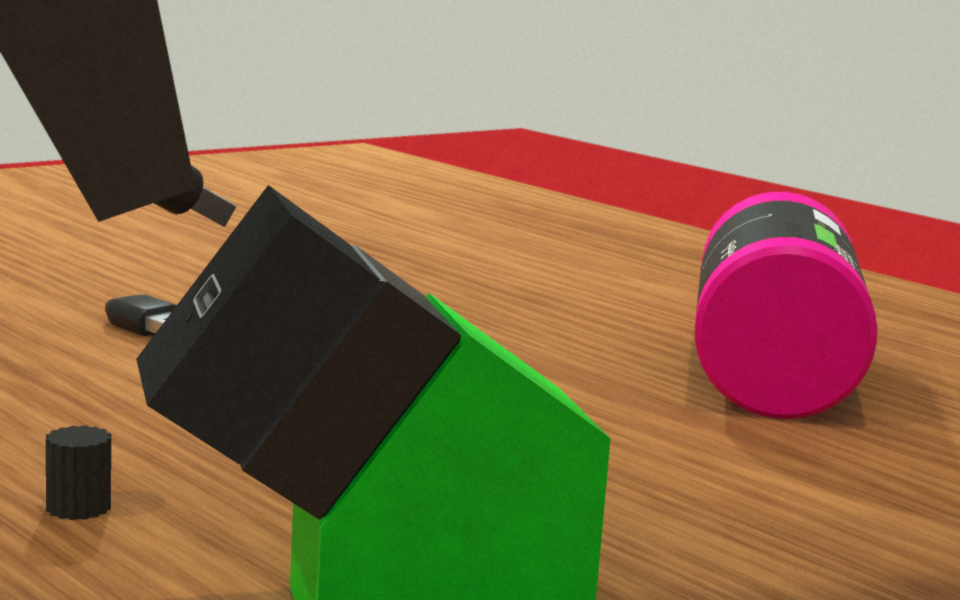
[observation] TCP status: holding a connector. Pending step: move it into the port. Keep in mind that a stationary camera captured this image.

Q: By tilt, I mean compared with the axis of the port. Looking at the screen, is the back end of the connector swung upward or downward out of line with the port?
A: downward

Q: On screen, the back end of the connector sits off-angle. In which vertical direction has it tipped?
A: Down

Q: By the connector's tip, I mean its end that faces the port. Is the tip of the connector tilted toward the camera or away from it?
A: away

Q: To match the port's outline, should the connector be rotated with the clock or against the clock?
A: with

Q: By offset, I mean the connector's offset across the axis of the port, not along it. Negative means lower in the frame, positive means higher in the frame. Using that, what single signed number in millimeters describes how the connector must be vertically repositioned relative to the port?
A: -14 mm

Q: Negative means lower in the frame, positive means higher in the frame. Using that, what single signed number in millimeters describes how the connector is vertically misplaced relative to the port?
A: +14 mm

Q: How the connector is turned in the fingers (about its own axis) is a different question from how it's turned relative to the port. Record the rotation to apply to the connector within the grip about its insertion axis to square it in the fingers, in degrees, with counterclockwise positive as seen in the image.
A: -8°

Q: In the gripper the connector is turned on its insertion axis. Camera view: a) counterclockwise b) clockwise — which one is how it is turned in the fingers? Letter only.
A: a

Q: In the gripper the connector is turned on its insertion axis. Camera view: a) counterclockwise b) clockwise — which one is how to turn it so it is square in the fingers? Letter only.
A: b
